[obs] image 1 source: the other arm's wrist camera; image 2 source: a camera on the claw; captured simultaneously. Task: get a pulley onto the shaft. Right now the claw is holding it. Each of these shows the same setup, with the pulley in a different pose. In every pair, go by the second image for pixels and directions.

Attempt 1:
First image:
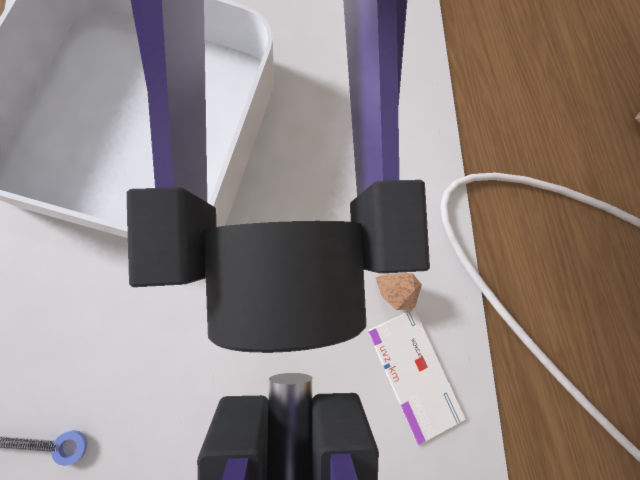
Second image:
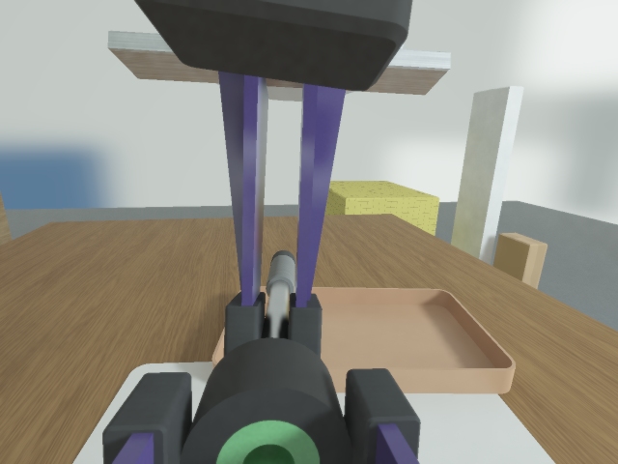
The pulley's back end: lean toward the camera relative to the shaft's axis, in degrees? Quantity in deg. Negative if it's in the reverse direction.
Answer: 6
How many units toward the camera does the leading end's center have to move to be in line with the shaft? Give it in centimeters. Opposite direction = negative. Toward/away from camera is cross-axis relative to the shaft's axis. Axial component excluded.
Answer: 0.20
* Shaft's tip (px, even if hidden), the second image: (271, 368)
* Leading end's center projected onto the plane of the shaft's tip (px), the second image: (272, 374)
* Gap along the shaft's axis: 0.91 cm

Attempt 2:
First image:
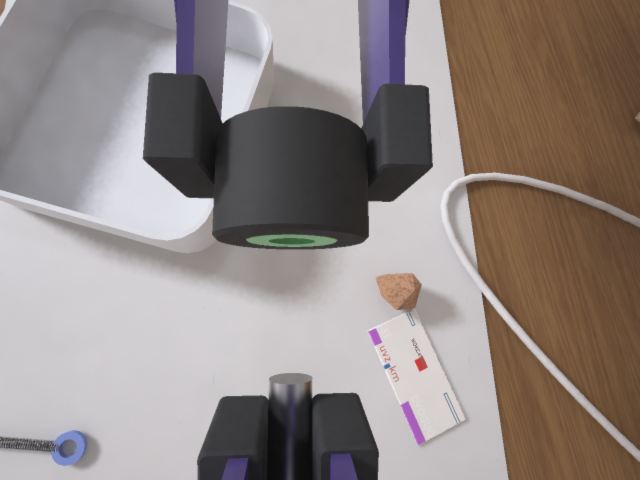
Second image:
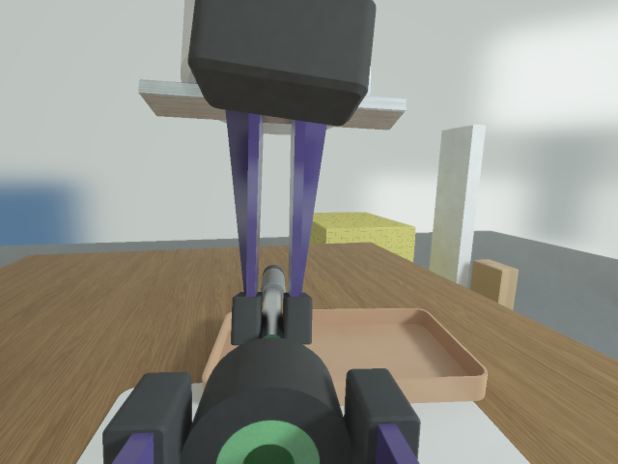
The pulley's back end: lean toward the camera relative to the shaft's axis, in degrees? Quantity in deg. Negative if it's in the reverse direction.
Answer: 0
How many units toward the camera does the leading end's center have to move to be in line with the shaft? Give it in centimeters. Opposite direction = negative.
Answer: 0.00
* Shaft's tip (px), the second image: (271, 346)
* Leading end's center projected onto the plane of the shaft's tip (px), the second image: (271, 346)
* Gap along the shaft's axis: 2.78 cm

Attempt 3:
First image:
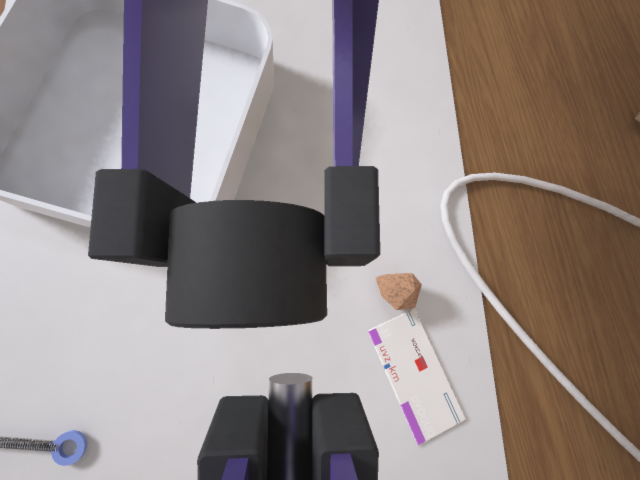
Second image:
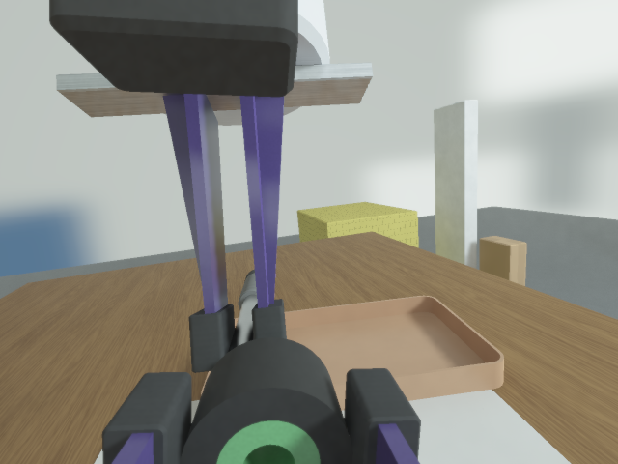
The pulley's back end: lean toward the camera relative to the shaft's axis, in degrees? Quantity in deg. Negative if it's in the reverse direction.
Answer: 0
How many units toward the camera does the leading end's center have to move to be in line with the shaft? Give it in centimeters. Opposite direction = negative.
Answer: 0.02
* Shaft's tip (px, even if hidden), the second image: (238, 370)
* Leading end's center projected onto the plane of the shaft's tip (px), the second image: (270, 373)
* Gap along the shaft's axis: 1.13 cm

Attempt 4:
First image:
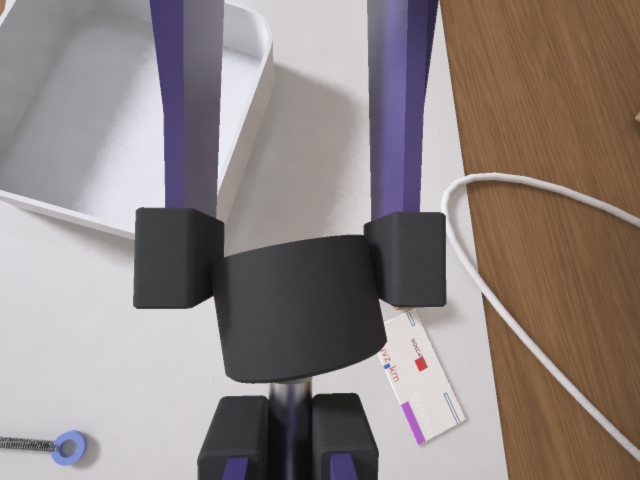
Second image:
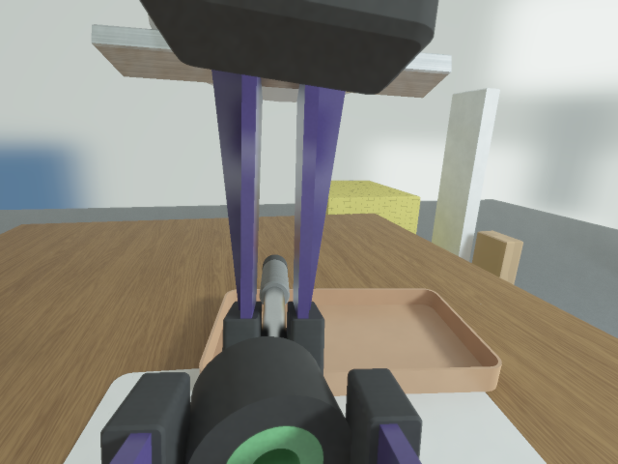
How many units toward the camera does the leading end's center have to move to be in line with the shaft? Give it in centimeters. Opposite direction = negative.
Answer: -0.03
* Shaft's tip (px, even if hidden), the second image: (273, 383)
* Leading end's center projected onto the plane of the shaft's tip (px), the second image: (260, 382)
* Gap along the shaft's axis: 0.42 cm

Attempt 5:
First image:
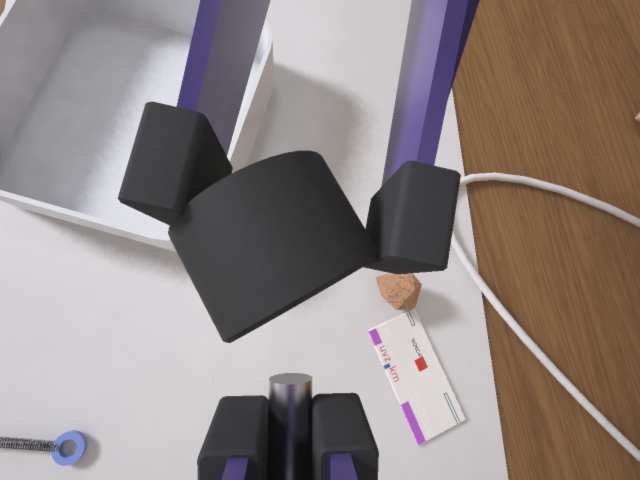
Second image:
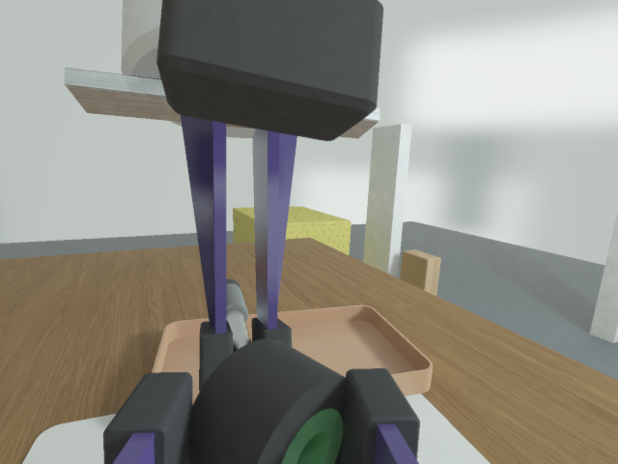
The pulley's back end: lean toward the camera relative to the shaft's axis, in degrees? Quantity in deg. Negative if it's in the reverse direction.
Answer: -8
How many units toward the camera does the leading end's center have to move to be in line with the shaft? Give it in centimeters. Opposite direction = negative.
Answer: -0.75
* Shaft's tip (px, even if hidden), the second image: (249, 390)
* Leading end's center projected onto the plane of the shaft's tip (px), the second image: (240, 368)
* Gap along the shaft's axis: 1.59 cm
